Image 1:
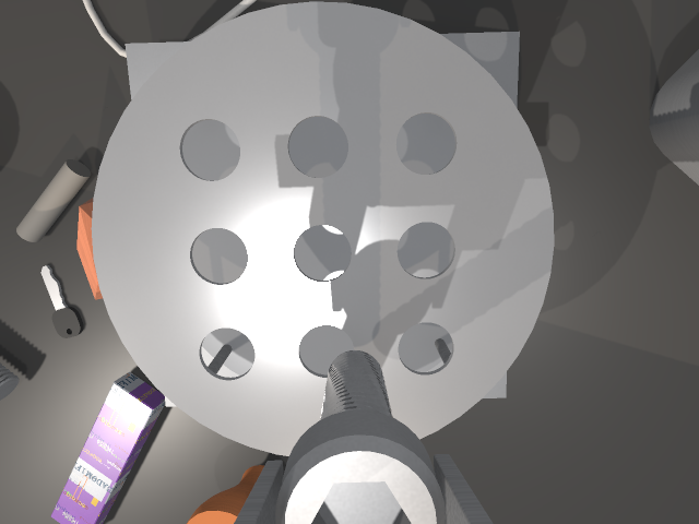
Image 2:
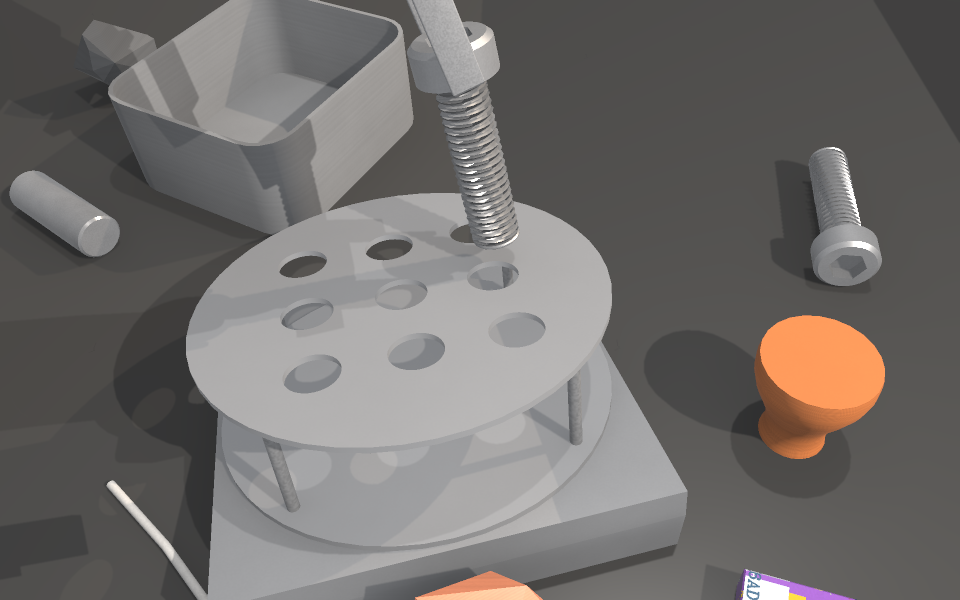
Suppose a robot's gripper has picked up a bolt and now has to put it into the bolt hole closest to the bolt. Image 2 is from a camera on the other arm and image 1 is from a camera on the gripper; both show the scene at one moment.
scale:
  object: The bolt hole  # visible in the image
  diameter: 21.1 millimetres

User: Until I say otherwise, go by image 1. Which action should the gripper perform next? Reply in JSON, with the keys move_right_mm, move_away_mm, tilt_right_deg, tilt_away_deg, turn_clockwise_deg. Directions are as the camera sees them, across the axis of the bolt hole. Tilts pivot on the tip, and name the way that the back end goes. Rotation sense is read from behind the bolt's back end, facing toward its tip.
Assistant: {"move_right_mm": -10.9, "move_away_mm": -4.3, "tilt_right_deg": 0, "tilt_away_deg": 7, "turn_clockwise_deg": 0}
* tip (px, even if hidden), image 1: (354, 376)
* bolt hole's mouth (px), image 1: (326, 351)
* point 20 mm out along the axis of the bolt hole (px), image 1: (323, 374)
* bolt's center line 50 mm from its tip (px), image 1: (357, 438)
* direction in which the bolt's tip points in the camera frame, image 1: [0.00, -0.07, 1.00]
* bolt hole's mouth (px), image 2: (492, 275)
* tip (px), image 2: (496, 236)
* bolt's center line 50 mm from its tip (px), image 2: (469, 125)
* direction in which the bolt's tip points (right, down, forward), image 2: [0.21, 0.78, 0.59]
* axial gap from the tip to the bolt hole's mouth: 11 mm
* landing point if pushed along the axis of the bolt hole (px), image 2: (498, 259)
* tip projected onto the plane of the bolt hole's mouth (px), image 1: (354, 363)
